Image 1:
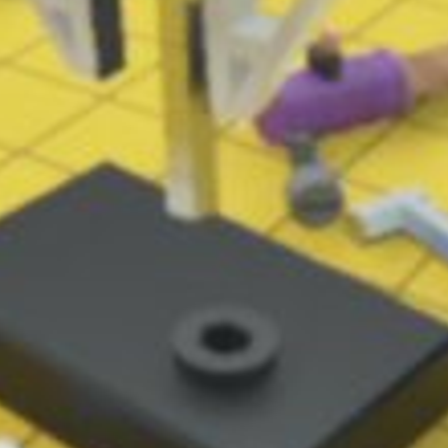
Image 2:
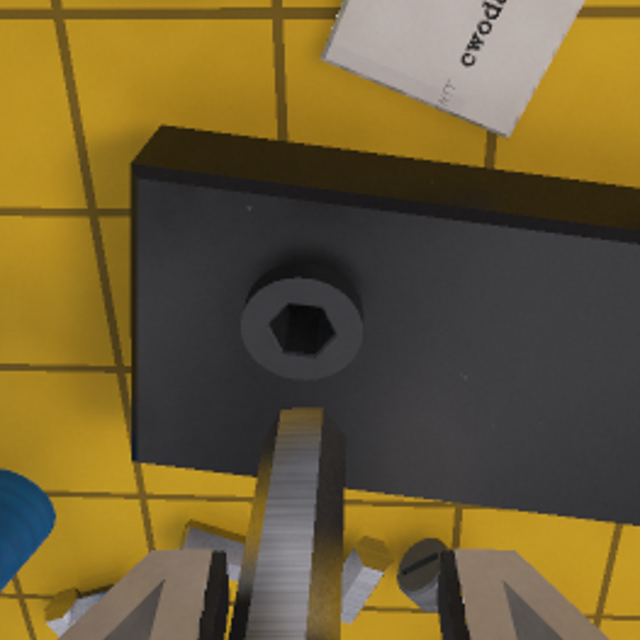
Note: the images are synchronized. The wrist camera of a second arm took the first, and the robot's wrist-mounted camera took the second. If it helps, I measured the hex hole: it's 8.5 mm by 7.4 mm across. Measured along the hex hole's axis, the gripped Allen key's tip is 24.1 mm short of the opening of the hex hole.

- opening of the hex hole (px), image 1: [225, 337]
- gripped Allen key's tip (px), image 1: [194, 206]
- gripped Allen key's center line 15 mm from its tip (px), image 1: [189, 108]
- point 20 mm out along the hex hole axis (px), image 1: [227, 223]
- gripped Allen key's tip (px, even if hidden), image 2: [305, 434]
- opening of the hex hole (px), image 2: [301, 330]
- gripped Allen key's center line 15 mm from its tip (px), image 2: [292, 558]
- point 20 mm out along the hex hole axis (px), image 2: [285, 438]
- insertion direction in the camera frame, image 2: [0.05, -0.45, 0.89]
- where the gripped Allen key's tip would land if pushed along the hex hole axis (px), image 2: [321, 302]
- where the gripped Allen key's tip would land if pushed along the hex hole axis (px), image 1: [194, 346]
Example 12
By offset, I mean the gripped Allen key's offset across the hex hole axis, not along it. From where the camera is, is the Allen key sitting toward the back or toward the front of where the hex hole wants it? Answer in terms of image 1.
front
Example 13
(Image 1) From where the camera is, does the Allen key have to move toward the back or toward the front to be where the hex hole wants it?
back
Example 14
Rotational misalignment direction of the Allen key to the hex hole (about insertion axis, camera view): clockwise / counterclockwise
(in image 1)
counterclockwise
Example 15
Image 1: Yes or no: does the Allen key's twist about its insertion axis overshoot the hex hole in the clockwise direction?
No
